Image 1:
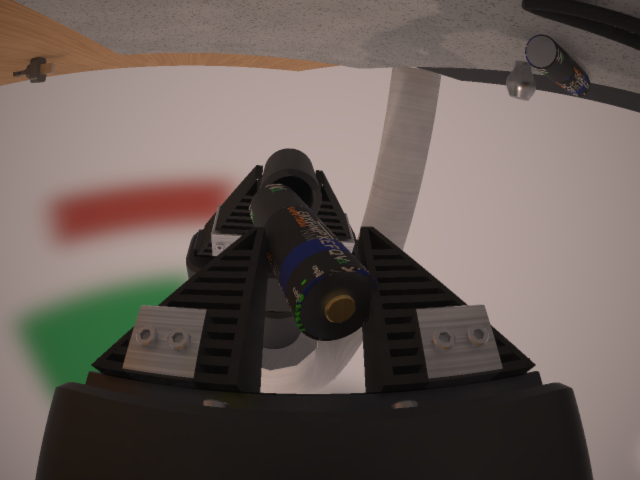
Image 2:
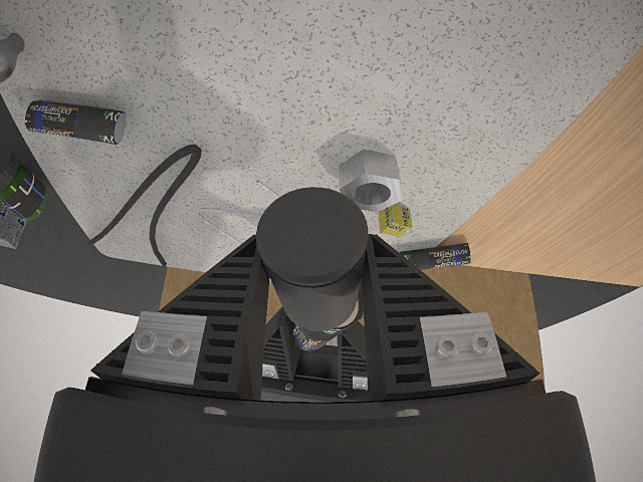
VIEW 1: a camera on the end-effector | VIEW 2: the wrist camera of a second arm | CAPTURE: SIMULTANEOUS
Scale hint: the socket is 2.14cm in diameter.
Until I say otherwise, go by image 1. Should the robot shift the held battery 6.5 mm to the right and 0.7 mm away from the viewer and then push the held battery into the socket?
Not yet. Tilt the held battery's back end 13 degrees to the left and 2 degrees away from the viewer, pivoting on its tip. Then make that move, and slide it straight in.
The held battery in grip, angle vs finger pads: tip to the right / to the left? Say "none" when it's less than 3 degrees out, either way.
Left
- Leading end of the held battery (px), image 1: [274, 208]
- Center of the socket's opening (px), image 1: [289, 199]
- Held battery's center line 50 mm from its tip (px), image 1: [312, 266]
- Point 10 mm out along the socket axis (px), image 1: [290, 207]
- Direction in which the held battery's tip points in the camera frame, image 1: [-0.33, -0.41, 0.85]
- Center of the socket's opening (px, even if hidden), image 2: [319, 294]
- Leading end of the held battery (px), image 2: [336, 304]
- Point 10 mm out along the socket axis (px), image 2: [320, 303]
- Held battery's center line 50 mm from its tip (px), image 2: [314, 328]
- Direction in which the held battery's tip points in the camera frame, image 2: [0.19, -0.44, -0.88]
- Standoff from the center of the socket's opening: 12.3 mm
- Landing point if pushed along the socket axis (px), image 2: [336, 294]
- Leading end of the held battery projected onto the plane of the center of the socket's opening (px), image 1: [275, 198]
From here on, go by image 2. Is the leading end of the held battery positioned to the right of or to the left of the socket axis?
Right
